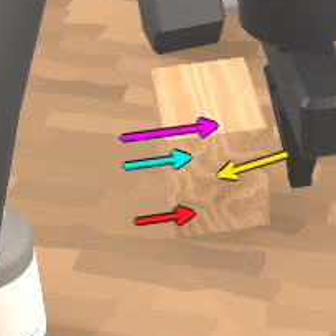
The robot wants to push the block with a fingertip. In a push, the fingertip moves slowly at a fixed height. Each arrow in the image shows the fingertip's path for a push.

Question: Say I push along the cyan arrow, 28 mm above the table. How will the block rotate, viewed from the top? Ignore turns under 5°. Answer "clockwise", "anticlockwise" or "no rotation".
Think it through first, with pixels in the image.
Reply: The push goes from [125, 166] to [187, 157].
In the image, it goes mostly right.
The center of mass is at [209, 146]. Projected to the push's height, it's at [209, 153].
The push's line passes through the center of mass.
Pushing right, through the center of mass, slides it with almost no turn.
Answer: no rotation
